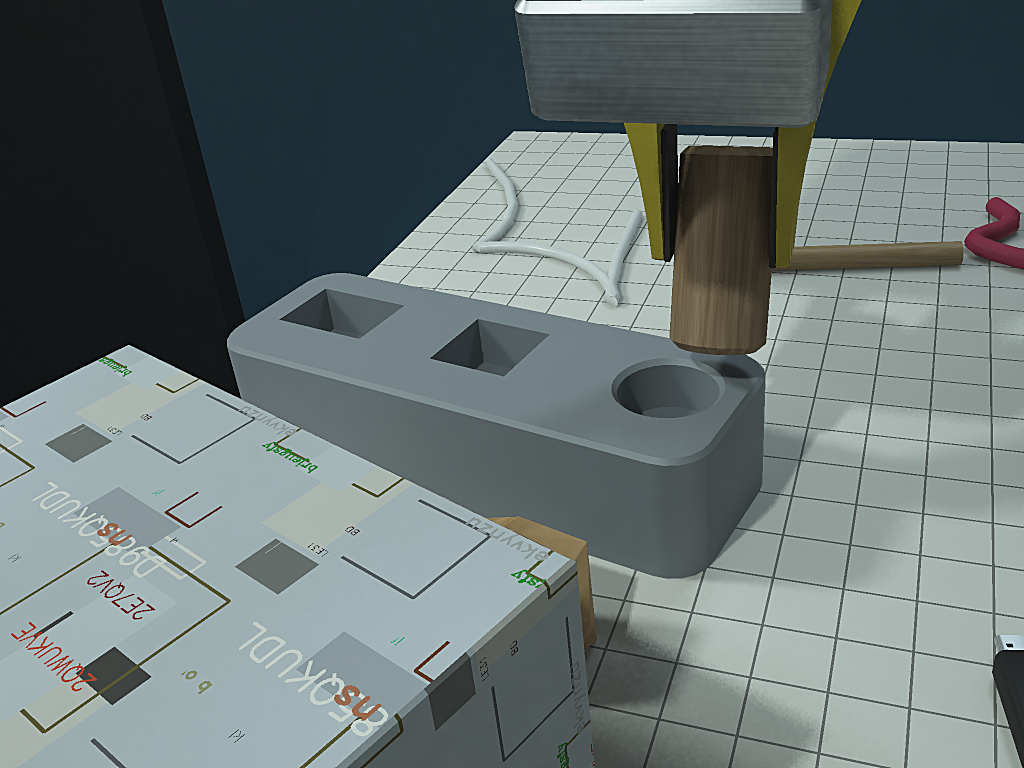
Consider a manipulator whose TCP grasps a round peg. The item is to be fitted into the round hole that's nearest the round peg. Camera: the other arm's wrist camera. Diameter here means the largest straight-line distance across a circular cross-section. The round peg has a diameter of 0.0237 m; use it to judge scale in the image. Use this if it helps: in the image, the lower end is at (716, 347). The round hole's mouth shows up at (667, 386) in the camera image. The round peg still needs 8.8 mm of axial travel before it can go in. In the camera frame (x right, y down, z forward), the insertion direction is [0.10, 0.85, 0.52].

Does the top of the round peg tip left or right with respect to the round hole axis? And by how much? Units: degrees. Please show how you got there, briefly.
Lower end at (716, 347)
30 mm back along its center line: (725, 226)
If it were straight, that would be at (717, 237)
The difference has a component of 9.2 px right
At about 4.27 px/mm, that's 9.2 / 4.27 = 2.2 mm
Its top leans asin(2.2 / 30) = 4° that way, so its lower end points left
Answer: 4 degrees right

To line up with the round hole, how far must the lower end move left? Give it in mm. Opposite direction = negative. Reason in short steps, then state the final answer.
Lower end at (716, 347), round hole at (667, 386)
Gap along the axis ≈ 8.8 mm
Pushed straight in, it lands at (716, 377)
Its miss has a component of 49.0 px right
Scale that way ≈ 4.01 px/mm
Offset = 49.0 / 4.01 = 12.2 mm
Answer: 12.2

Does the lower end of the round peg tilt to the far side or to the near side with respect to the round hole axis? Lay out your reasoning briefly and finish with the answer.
If it were straight, the round peg would be seen about 60° from end-on
It's seen about 80° from end-on
Its top leans 80 - 60 = 20° to the far side, so its lower end points to the near side
Answer: Near side

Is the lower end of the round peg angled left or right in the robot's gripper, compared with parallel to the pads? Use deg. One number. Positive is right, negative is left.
0

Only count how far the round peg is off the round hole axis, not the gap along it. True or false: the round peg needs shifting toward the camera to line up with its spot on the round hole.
True

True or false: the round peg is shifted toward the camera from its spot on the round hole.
False
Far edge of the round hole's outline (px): (668, 360)
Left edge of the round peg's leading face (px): (677, 345)
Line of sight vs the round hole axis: 58 degrees
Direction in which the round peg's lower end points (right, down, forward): [-0.02, 0.98, 0.22]
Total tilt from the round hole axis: 20 degrees
